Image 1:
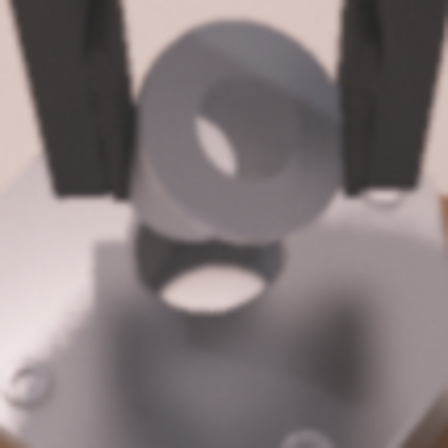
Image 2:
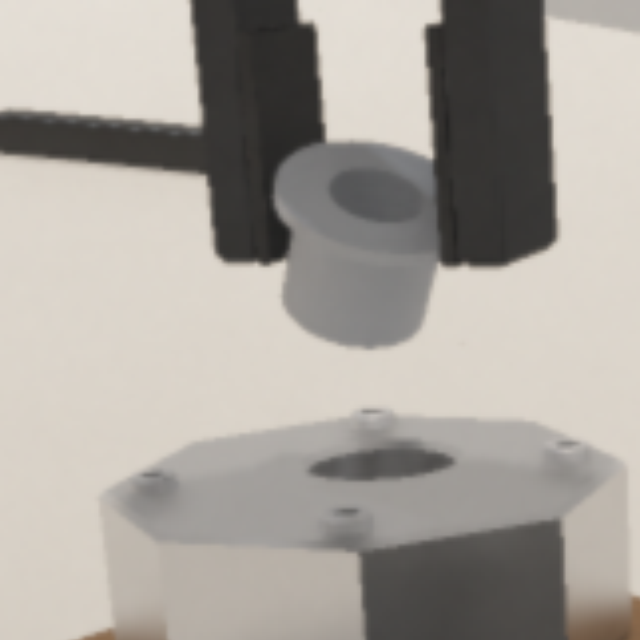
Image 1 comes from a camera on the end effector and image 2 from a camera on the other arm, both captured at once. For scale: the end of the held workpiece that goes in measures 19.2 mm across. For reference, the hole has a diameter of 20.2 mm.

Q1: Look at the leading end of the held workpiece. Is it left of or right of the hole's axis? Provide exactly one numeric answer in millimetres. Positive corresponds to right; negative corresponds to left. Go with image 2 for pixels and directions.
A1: -2.2
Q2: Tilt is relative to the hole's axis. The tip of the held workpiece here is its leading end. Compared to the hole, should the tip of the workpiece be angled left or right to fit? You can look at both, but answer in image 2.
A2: Right.
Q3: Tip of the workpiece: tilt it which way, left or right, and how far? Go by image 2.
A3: 13° to the right
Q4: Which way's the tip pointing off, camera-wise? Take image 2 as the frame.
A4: Away from the camera.
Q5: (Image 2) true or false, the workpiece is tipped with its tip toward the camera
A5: false
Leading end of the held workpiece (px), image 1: (187, 163)
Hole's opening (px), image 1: (207, 239)
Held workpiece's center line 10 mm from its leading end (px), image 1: (220, 144)
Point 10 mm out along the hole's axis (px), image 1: (205, 202)
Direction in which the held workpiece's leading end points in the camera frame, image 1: [-0.43, 0.26, 0.86]
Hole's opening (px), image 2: (381, 459)
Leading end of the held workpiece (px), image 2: (353, 304)
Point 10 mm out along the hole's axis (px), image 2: (375, 387)
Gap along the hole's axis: 21.6 mm
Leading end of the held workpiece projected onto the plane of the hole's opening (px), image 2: (365, 460)
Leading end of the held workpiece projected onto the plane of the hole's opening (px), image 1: (194, 246)
